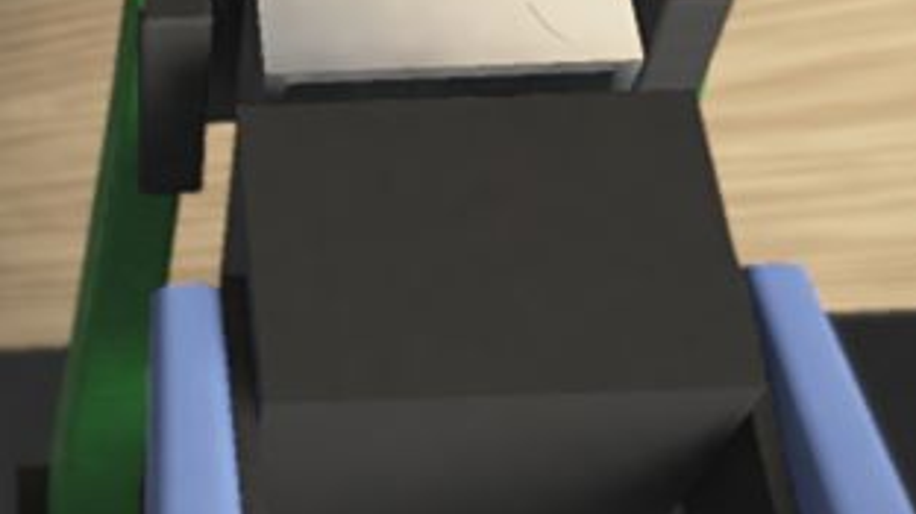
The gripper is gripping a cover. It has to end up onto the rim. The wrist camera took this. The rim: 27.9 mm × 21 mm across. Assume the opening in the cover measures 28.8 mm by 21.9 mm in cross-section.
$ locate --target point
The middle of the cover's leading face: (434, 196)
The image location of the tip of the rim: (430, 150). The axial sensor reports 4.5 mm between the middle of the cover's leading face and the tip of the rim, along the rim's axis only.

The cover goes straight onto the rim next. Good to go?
Yes. It's lined up and straight, so push it straight on.

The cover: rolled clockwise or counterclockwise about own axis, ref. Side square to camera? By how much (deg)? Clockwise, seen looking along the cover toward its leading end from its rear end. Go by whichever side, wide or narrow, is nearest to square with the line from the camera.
clockwise, 14 degrees

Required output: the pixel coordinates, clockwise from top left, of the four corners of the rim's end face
(265, 73), (643, 58), (573, 216), (245, 228)

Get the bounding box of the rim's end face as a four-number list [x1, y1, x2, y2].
[245, 58, 643, 228]

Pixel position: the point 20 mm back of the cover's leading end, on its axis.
(468, 425)

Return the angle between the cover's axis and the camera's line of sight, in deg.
57 degrees

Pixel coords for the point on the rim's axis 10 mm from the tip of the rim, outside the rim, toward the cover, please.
(446, 257)

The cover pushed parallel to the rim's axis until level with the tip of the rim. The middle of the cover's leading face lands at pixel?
(427, 149)

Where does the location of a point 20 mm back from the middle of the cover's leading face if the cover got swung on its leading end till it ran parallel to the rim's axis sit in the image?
(469, 425)
